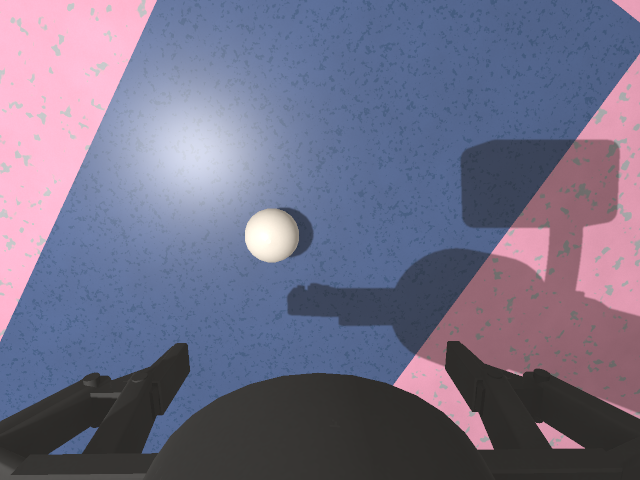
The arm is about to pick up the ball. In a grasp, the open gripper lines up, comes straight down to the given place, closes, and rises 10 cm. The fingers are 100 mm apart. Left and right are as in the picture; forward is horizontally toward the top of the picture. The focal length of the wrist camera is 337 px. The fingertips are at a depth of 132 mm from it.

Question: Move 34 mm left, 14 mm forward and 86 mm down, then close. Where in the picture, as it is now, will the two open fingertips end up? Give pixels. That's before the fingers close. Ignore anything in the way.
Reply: (184, 262) and (343, 261)

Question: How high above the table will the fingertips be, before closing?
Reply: 29 mm

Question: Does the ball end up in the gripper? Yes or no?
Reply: No

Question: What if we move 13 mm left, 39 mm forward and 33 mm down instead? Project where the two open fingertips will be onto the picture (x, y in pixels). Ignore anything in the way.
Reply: (181, 241) and (398, 240)

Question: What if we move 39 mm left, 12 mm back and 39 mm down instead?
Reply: (142, 337) and (339, 335)

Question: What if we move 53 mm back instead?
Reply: (199, 471) and (435, 468)
